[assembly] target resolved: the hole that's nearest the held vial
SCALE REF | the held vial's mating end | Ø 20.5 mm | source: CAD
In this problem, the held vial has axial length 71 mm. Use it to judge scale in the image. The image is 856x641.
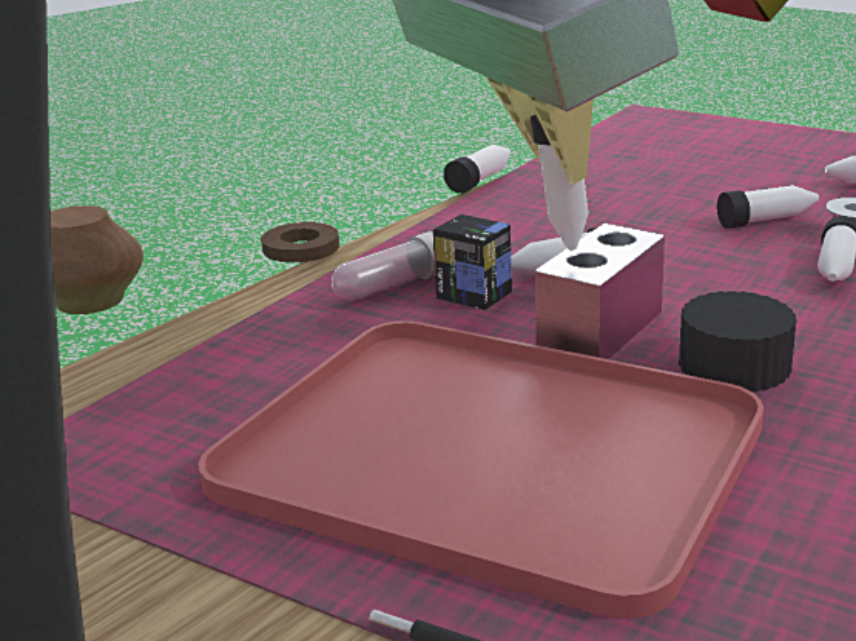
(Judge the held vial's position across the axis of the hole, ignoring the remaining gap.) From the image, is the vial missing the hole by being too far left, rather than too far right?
Yes
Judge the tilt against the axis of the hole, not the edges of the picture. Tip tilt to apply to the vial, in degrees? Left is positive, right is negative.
+7°
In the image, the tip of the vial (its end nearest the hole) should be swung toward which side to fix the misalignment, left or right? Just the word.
left
